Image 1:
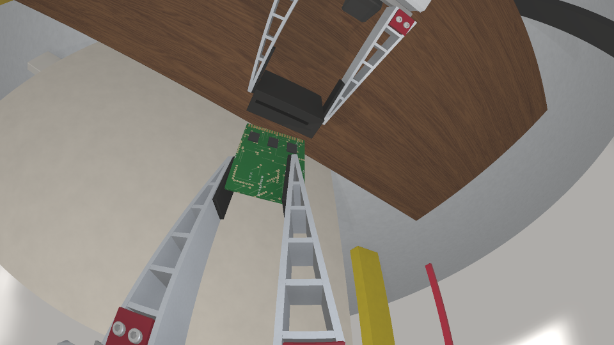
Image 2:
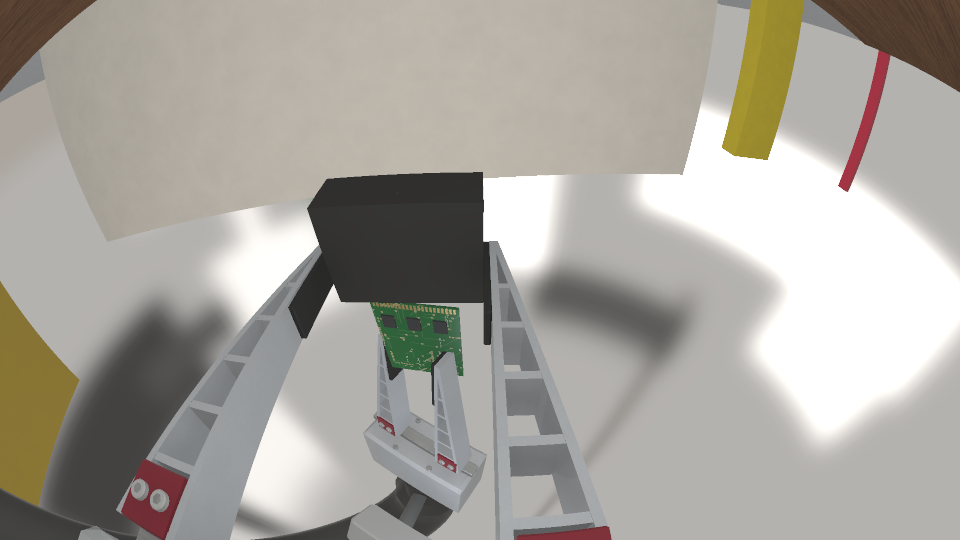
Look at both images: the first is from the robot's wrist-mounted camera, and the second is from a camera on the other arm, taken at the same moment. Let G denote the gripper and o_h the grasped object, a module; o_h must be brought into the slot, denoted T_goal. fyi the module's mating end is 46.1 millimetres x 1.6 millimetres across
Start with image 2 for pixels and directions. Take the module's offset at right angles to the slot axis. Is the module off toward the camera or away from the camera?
away from the camera
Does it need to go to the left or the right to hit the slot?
left
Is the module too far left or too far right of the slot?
right
